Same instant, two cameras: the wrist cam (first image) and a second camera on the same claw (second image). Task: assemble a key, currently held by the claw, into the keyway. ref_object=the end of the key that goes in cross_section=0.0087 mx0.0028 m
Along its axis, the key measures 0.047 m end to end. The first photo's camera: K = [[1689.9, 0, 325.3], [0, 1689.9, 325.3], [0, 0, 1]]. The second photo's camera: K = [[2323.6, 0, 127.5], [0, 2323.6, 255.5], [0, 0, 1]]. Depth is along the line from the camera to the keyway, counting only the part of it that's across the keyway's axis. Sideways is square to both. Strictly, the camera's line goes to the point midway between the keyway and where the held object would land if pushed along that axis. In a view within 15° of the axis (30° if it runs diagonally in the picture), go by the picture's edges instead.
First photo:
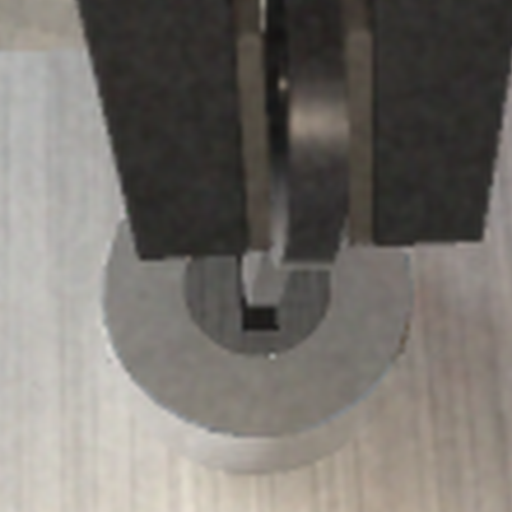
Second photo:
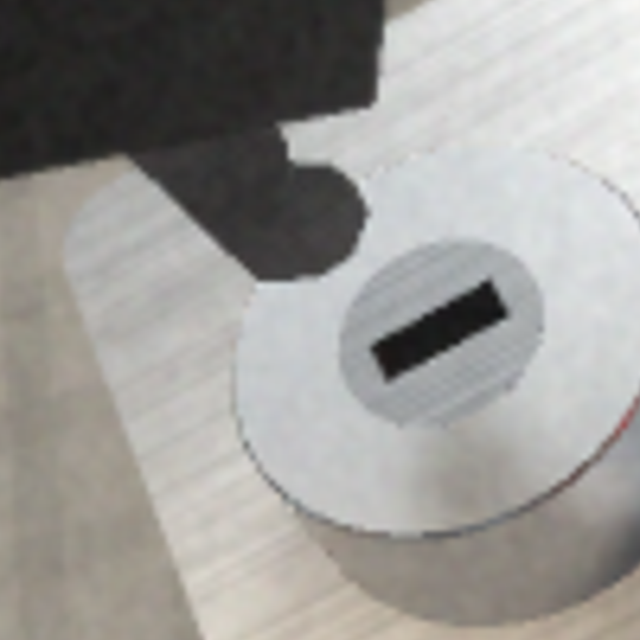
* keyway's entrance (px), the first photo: (257, 286)
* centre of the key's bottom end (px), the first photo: (257, 268)
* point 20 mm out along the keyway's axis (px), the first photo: (262, 203)
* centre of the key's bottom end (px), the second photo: (328, 251)
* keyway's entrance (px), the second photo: (439, 331)
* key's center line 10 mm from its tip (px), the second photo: (258, 179)
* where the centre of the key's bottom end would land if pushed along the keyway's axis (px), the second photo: (395, 349)
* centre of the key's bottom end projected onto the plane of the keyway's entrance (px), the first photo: (255, 316)
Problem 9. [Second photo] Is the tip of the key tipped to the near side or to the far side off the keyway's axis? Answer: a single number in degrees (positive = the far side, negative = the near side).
3
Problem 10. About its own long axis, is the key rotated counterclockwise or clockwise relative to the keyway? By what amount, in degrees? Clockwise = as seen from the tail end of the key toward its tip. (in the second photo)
0°
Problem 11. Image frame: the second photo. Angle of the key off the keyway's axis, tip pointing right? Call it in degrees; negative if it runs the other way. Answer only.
6
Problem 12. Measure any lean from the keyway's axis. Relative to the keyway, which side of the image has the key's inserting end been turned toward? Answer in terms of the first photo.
Left
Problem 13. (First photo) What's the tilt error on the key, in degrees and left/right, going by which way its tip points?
4° left
